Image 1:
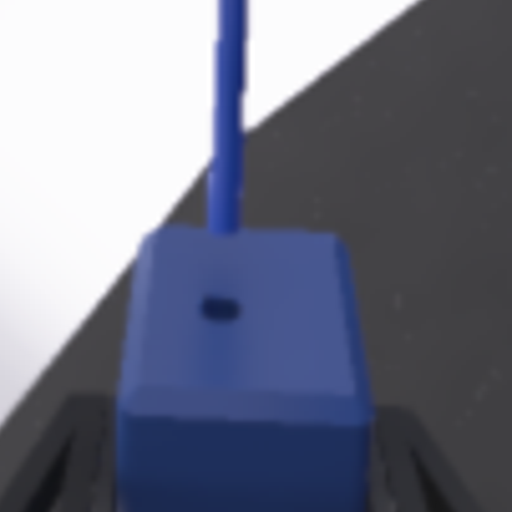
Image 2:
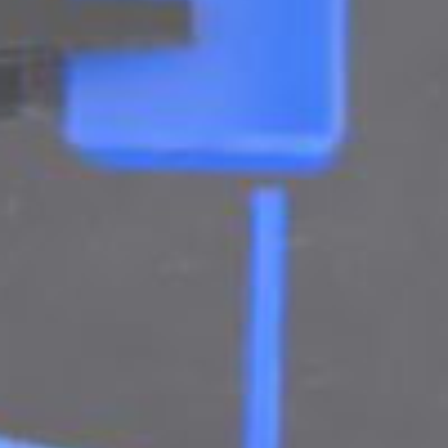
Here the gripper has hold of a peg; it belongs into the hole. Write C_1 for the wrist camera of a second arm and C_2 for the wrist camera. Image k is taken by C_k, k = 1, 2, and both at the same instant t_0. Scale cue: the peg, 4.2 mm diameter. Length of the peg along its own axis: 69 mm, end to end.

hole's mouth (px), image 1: (220, 308)
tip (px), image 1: (223, 227)
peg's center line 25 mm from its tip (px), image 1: (231, 43)
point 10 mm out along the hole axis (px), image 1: (223, 234)
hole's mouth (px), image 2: (191, 157)
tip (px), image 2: (267, 191)
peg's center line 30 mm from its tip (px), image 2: (260, 409)
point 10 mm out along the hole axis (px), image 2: (188, 228)
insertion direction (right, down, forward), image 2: [0.04, -1.00, 0.09]
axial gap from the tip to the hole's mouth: 4 mm
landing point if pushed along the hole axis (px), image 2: (268, 160)
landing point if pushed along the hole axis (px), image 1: (222, 258)
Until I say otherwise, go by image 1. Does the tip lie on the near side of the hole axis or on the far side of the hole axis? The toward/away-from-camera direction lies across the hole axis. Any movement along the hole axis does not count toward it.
far side
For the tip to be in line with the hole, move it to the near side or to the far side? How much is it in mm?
near side, 11 mm
